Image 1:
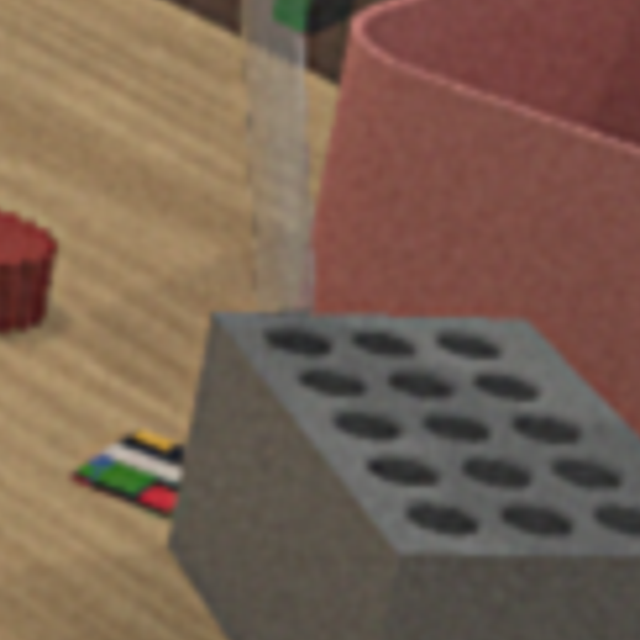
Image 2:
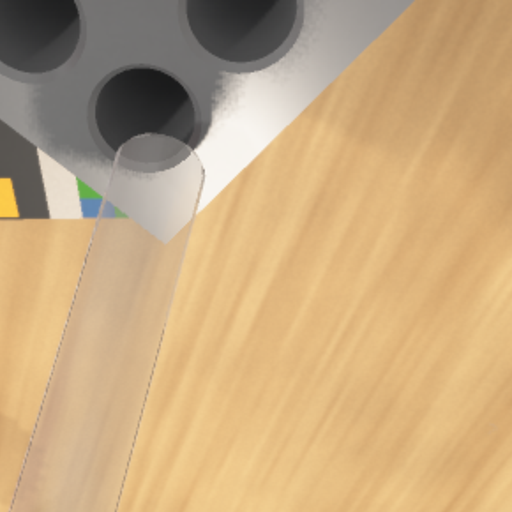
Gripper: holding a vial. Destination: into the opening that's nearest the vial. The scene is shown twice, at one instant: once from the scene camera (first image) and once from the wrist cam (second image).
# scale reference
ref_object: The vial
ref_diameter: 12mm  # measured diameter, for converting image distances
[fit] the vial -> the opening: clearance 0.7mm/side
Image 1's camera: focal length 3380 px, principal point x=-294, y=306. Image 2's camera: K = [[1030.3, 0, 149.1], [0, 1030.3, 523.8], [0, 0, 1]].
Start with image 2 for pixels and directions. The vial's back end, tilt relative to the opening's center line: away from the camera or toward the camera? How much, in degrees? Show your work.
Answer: Tip at x=162, y=163
30 mm back along its center line: x=105, y=362
If it were straight, that would be at x=132, y=308
The difference has a component of 69.2 px away from the camera
At about 6.59 px/mm, that's 69.2 / 6.59 = 10.5 mm
Its back end leans asin(10.5 / 30) = 20° that way, so its tip points toward the camera
Answer: away, 20°
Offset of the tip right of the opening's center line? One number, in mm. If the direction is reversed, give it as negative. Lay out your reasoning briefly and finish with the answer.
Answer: Tip at x=162, y=163, opening at x=144, y=120
Gap along the axis ≈ 5.9 mm
Pushed straight in, it lands at x=166, y=138
Its miss has a component of 26.2 px right
Scale that way ≈ 7.53 px/mm
Offset = 26.2 / 7.53 = 3.5 mm
Answer: 3.5
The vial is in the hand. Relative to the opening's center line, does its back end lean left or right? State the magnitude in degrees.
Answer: left, 3°
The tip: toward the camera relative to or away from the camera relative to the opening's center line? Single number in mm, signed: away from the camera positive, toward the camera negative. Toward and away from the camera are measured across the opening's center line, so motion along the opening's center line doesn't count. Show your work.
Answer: Image 2: tip at x=162, y=163, opening at x=144, y=120
Image 1: tip at x=286, y=312, opening at x=298, y=339
Let g be the gap along the axis, d the offset away from image 2's camera, and s the offset to the right in image 2
s ≈ 3.5 mm
In image 2 it looks 4.4 mm out along the axis: 0.5 g + 0.87 d - 0.02 s = 4.4
In image 1 it looks 4.8 mm out along the axis: 0.92 g + 0.23 d - 0.3 s = 4.8
Solving: g = 5.9 mm, d = 1.7 mm
Answer: 1.7
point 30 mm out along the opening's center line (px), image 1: x=326, y=203
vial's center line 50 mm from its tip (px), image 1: x=274, y=64
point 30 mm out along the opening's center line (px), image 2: x=112, y=256
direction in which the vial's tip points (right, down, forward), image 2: [0.23, -0.92, 0.33]
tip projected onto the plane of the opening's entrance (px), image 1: x=280, y=339
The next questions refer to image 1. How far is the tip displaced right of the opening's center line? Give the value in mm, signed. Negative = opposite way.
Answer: -3.5
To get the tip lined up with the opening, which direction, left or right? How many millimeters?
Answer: right, 3.5 mm
